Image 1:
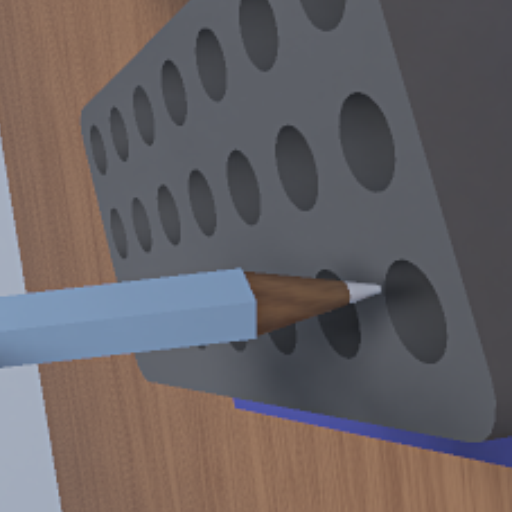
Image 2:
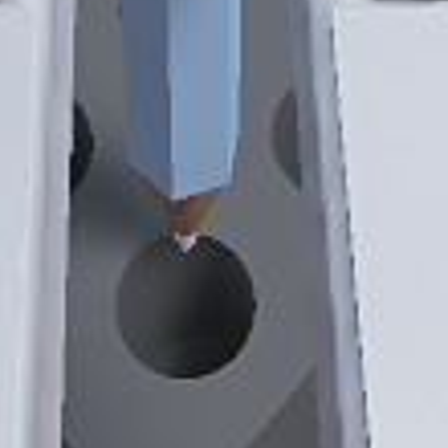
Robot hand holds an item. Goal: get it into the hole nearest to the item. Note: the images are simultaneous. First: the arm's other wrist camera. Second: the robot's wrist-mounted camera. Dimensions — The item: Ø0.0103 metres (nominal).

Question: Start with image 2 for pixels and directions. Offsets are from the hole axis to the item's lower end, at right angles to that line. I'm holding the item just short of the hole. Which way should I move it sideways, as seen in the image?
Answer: Left.
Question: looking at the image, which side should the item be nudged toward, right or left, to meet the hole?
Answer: left
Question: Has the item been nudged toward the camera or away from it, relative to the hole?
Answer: Away from it
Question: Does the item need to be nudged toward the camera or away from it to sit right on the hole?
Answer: Toward it
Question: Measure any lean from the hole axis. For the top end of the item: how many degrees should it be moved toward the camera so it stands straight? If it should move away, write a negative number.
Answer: +2°
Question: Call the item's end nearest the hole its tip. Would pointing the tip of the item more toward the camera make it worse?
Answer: Yes
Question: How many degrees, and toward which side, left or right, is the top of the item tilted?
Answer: 3 degrees, right
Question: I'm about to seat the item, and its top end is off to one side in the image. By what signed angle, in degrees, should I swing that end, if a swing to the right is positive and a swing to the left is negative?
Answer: -3°
